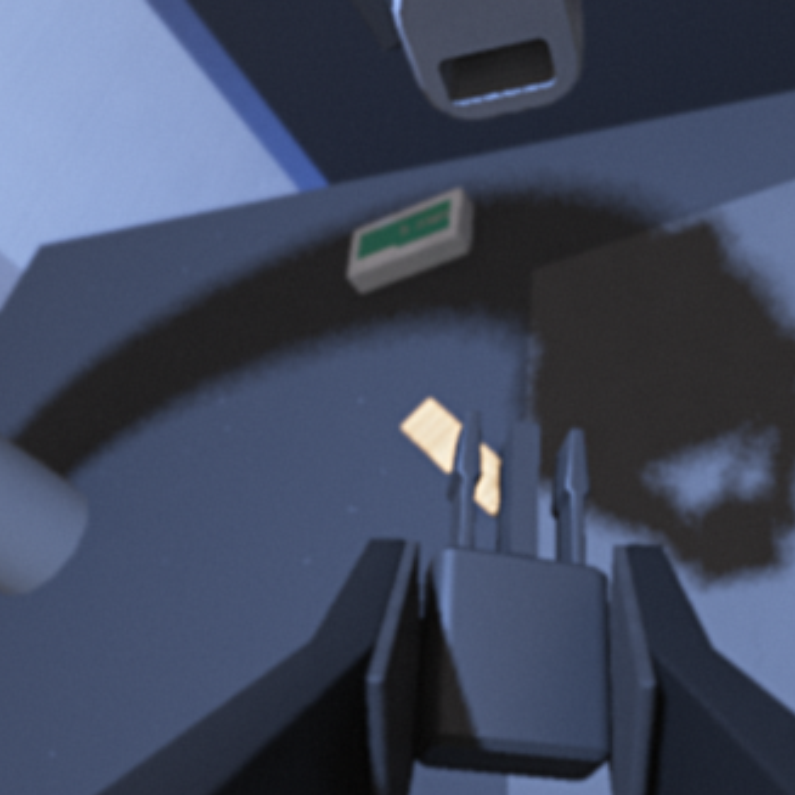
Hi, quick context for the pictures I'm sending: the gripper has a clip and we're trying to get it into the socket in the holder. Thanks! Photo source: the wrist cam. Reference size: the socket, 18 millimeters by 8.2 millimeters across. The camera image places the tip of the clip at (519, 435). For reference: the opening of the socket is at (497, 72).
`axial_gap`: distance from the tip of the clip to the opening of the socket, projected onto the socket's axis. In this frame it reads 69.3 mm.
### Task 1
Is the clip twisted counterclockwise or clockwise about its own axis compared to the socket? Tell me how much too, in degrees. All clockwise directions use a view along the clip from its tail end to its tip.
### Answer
clockwise, 30°
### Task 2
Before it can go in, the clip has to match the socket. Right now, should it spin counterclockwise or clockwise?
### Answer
counterclockwise
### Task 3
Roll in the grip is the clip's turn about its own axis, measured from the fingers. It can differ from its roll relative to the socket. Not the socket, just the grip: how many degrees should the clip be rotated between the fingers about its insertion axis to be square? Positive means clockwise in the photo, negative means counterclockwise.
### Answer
-15°
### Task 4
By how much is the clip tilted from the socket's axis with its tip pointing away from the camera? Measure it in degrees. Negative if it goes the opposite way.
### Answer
0
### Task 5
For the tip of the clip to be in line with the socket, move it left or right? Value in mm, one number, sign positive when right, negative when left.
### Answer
-4.7
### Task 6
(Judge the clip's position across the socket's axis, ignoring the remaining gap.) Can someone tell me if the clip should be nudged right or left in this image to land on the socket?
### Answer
It should be nudged left.
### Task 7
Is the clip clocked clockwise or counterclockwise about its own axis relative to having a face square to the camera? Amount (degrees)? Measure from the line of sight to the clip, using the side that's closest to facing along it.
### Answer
clockwise, 14°
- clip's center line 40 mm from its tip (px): (512, 742)
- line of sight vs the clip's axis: 54°
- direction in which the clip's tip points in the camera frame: [0.01, -0.88, 0.48]
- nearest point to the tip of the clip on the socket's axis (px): (481, 428)
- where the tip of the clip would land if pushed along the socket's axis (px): (527, 81)
